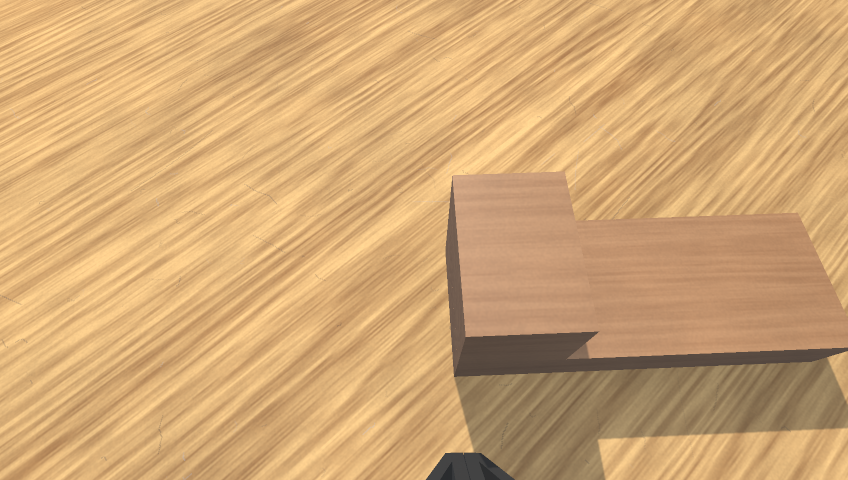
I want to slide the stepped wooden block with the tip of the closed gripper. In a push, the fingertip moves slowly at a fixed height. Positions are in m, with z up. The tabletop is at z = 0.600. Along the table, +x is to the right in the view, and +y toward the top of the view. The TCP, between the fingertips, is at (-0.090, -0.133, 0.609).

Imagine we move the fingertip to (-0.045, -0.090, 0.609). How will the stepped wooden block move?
It slides along with almost no turn.

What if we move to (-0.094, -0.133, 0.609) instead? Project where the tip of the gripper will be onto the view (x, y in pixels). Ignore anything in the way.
(447, 466)
